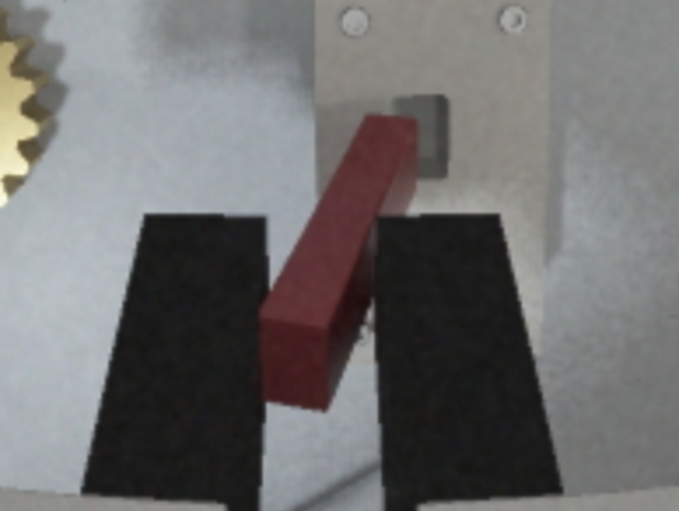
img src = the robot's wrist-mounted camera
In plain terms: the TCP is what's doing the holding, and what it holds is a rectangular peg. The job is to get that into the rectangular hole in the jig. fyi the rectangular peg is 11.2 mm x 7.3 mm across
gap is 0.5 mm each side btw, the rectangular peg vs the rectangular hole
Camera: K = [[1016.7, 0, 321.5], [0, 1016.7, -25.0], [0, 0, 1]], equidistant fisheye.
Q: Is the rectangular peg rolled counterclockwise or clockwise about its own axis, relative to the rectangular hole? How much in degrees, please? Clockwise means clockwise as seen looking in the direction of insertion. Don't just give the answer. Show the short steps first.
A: Across its tip, its midline runs from [364, 149] to [417, 155]
Matched to the rectangular hole, that would run from [364, 150] to [417, 154]
So it's rolled about 1° clockwise
Answer: Clockwise, 1°
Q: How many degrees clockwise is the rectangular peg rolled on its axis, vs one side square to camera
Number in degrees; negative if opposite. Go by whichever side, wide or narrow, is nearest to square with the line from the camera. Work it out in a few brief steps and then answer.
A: Across its tip, its midline runs from [364, 149] to [417, 155]
Square to the camera, that would run from [366, 141] to [415, 163]
So it's rolled about 21° counterclockwise
Answer: -21
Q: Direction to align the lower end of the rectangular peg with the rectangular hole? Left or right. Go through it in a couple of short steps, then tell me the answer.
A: Tip at [390, 152], rectangular hole at [419, 138]
Gap along the axis ≈ 5.0 mm
Pushed straight in, it lands at [387, 144]
Its miss has a component of 32.0 px left
Scale that way ≈ 7.13 px/mm
Offset = 32.0 / 7.13 = 4.5 mm
Answer: Right
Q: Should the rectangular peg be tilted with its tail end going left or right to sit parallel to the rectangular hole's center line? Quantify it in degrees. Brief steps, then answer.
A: Tip at [390, 152]
30 mm back along its center line: [332, 279]
If it were straight, that would be at [415, 212]
The difference has a component of 80.1 px left
At about 9.28 px/mm, that's 80.1 / 9.28 = 8.6 mm
Its tail end leans asin(8.6 / 30) = 17° that way, so its tip points right
Answer: Right, 17°
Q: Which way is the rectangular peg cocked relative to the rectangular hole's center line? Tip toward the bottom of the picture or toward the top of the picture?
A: Up
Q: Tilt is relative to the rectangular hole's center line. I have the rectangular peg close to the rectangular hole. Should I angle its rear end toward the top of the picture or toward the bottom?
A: Top
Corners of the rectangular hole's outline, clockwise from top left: [390, 95], [449, 94], [448, 179], [390, 181]
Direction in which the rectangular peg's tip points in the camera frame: [0.27, -0.31, 0.91]
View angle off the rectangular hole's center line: 13°
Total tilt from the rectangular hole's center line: 23°
